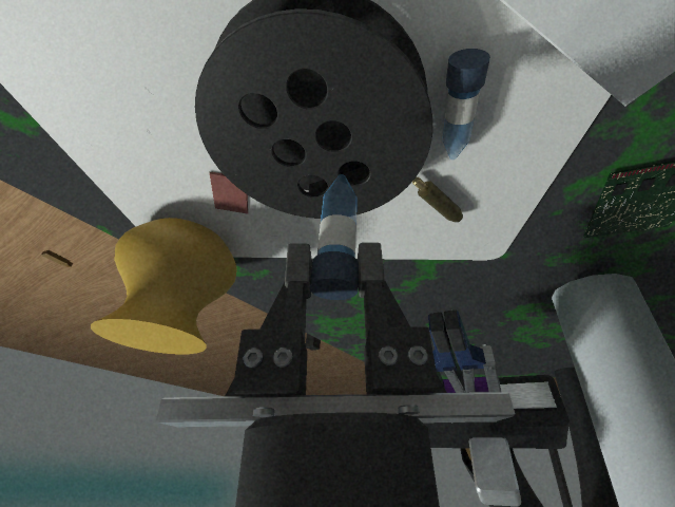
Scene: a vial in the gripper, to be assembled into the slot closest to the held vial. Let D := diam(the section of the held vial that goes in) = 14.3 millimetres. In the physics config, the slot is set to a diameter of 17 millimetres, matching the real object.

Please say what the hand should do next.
Shift the vial 5.2 mm to the left. Then slide it straight in.
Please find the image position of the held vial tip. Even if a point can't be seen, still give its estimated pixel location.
(341, 177)
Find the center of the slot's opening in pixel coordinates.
(333, 137)
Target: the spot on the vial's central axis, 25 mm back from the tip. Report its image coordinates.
(338, 222)
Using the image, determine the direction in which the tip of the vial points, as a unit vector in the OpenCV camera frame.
[0.06, -0.84, 0.53]
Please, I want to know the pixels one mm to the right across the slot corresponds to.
2.1
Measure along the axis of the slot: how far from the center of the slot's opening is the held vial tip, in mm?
26.6 mm
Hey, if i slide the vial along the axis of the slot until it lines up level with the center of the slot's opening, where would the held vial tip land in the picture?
(344, 138)
